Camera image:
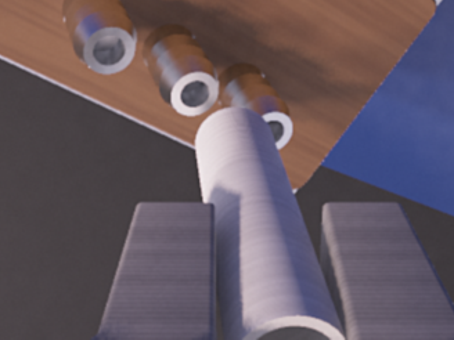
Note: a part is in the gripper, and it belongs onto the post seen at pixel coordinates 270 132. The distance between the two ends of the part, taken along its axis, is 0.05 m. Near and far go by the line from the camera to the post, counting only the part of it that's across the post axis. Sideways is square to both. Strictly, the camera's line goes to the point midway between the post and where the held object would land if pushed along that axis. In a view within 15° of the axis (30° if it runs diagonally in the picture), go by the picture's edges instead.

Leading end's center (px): x=234, y=141
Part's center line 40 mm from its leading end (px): x=274, y=303
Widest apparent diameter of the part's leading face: 77 px
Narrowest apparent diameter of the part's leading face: 69 px
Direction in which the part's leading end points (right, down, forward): [-0.08, -0.29, 0.95]
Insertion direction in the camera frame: [-0.29, -0.39, 0.88]
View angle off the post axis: 39°
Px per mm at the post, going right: 6.0
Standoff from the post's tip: 2.8 mm
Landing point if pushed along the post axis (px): x=228, y=132
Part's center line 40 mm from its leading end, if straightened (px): x=344, y=326
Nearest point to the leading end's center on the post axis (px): x=277, y=141
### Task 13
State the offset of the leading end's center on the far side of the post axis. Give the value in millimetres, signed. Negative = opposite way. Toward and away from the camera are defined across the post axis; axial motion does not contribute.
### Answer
-4.7
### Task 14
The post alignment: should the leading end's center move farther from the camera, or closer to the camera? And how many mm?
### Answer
Farther, 4.7 mm
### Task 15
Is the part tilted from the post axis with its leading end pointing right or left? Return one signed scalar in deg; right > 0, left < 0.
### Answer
+7
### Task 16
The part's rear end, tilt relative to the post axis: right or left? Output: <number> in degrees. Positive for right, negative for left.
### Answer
-7
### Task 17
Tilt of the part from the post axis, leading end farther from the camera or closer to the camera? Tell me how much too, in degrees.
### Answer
Farther, 12°
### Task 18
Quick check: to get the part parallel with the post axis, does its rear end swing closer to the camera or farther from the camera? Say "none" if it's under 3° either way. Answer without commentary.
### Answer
Farther
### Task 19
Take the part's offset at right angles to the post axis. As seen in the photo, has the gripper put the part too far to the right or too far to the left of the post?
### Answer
It has put it too far to the left.
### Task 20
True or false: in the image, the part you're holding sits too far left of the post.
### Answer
True
